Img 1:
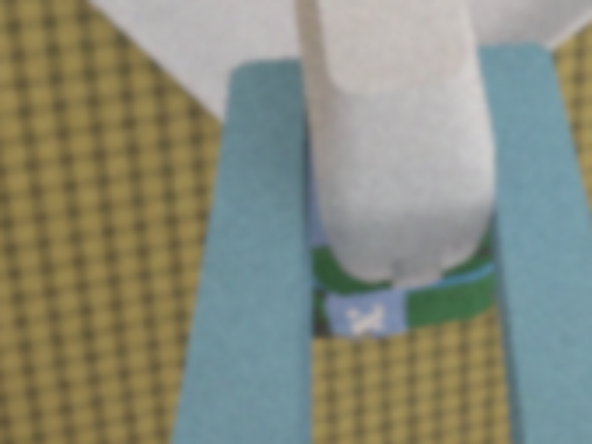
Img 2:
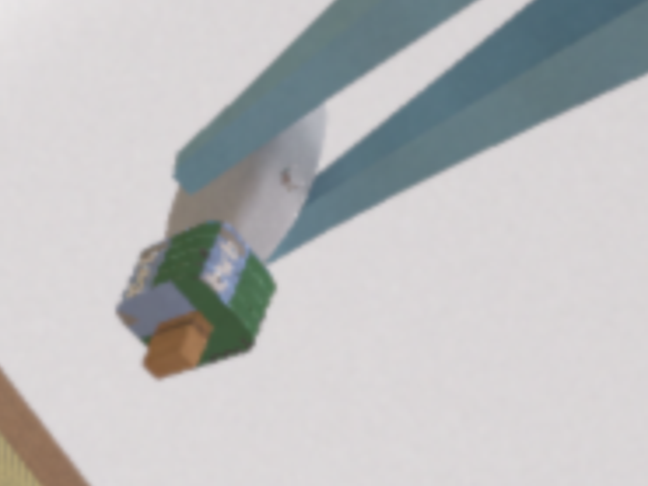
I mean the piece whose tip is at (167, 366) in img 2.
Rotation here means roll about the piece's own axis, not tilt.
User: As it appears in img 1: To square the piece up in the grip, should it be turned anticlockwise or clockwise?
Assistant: clockwise

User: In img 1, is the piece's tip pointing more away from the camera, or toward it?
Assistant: away

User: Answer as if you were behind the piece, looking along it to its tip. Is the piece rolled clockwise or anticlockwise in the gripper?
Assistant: anticlockwise

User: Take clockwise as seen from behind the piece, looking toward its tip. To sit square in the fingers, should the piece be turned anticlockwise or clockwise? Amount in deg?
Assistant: clockwise, 6°
